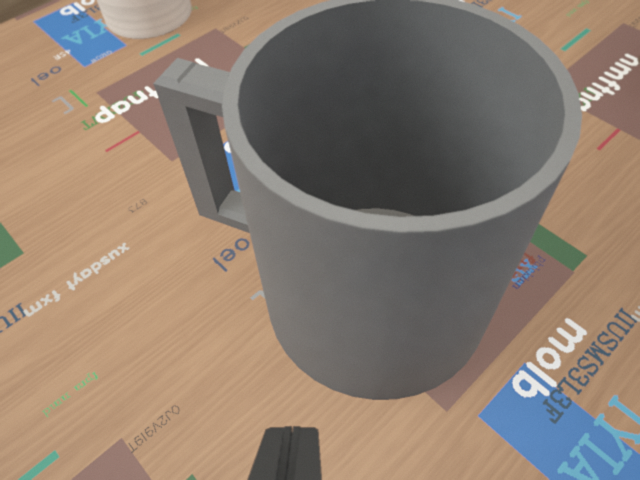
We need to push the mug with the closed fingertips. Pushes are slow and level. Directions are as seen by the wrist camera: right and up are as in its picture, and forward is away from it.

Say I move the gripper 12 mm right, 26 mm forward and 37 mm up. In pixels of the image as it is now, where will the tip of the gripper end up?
[344, 260]

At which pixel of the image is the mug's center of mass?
[364, 222]

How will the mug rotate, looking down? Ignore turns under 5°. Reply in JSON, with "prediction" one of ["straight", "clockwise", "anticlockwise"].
{"prediction": "straight"}

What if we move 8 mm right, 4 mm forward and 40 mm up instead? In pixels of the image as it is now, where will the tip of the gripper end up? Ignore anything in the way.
[331, 250]
